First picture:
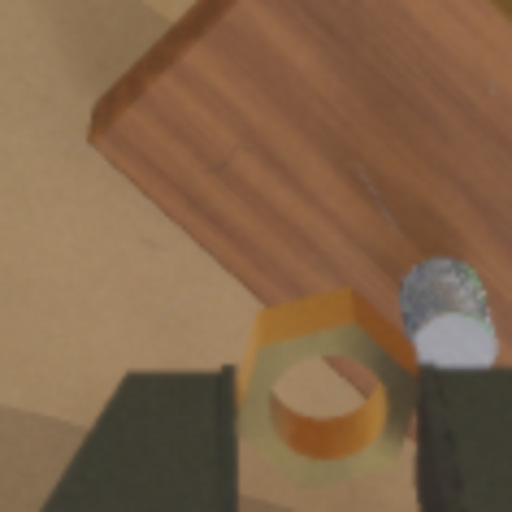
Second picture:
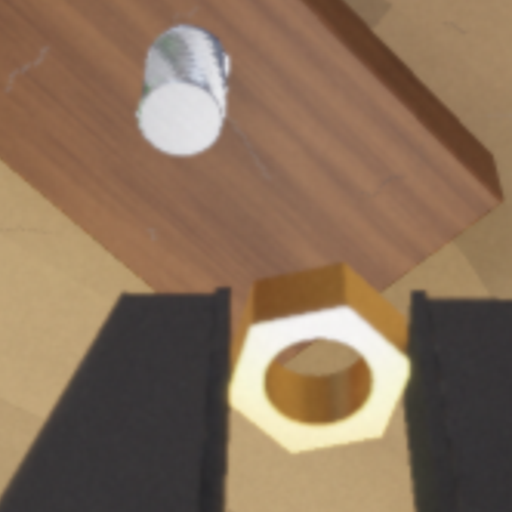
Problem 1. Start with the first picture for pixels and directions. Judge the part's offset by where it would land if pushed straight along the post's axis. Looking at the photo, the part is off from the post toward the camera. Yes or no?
Yes

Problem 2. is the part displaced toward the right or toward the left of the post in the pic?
toward the left

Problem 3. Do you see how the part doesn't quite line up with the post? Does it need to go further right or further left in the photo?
It needs to go further right.
